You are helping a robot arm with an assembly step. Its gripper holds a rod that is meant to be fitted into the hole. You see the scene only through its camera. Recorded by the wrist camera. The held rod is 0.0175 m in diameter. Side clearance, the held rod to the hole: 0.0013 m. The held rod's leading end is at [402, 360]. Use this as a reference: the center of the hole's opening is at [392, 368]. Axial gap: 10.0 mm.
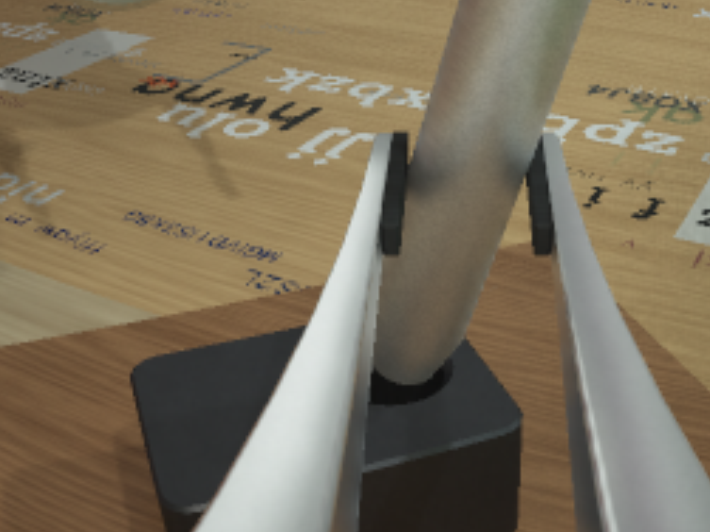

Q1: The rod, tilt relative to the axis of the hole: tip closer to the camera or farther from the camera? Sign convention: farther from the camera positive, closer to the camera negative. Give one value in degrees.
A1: 10.7
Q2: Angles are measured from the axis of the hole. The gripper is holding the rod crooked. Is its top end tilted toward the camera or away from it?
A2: toward
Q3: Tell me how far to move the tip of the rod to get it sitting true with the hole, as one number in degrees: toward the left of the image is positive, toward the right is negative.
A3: -14.7°
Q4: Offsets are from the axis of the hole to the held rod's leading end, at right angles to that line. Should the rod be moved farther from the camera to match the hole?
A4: Yes
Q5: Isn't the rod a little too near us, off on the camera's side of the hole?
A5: Yes
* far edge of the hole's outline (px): [391, 339]
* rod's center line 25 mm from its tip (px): [437, 257]
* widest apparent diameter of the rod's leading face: 66 px
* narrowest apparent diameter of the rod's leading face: 45 px
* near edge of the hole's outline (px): [393, 399]
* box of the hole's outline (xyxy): [341, 339, 443, 399]
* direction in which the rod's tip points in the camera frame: [-0.27, 0.80, 0.53]
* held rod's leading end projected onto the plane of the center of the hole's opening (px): [404, 403]
